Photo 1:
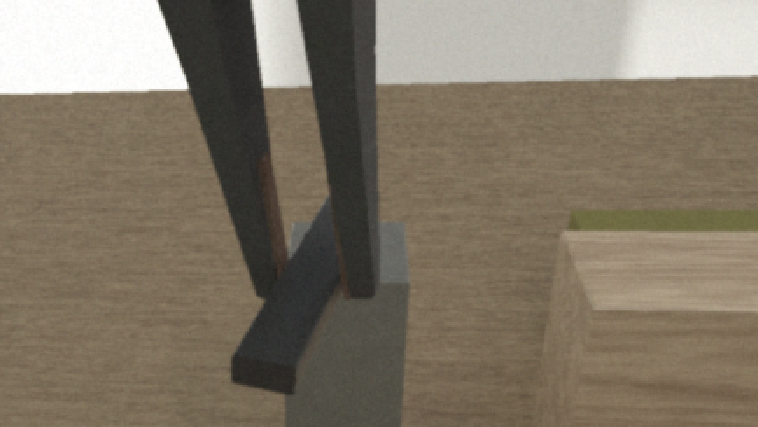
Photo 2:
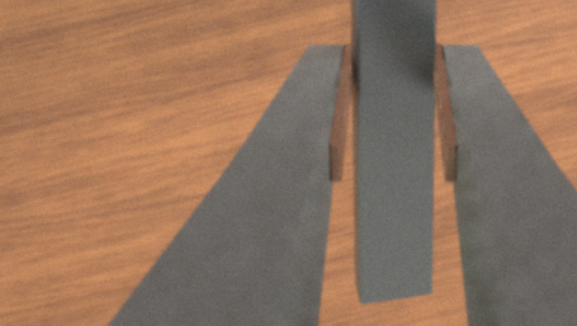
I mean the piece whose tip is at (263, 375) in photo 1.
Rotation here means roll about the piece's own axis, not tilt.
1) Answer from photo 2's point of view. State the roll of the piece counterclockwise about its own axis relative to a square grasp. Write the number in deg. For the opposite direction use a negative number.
12
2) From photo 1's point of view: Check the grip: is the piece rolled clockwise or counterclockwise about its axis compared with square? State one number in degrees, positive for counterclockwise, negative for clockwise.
-12
